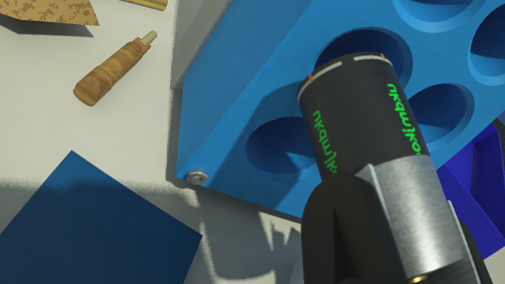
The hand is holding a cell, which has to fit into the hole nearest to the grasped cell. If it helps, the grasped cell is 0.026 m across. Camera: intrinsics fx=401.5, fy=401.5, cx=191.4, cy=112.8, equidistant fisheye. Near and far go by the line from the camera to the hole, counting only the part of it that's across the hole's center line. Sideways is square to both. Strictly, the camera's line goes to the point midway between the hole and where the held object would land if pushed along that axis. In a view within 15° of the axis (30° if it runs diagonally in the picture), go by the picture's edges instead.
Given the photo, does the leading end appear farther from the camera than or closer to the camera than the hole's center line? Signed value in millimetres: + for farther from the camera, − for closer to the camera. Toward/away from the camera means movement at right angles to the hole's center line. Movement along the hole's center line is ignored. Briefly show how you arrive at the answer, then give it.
Leading end at (344, 82), hole at (361, 75)
Gap along the axis ≈ 5.2 mm
Pushed straight in, it lands at (339, 69)
Its miss has a component of 14.3 px closer to the camera
Scale that way ≈ 2.86 px/mm
Offset = 14.3 / 2.86 = 5.0 mm
Final answer: -5.0
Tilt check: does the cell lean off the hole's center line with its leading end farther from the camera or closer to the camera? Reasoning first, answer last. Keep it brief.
If it were straight, the cell would be seen about 42° from end-on
It's seen about 63° from end-on
Its back end leans 63 - 42 = 21° farther from the camera, so its leading end points closer to the camera
Final answer: closer
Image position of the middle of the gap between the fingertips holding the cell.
(387, 205)
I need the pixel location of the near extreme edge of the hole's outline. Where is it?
(346, 38)
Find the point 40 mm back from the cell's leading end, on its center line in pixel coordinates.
(396, 235)
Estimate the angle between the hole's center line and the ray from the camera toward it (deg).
42°
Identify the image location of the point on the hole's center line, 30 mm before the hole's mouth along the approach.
(397, 160)
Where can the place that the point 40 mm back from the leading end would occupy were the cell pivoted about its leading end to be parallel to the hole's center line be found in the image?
(390, 216)
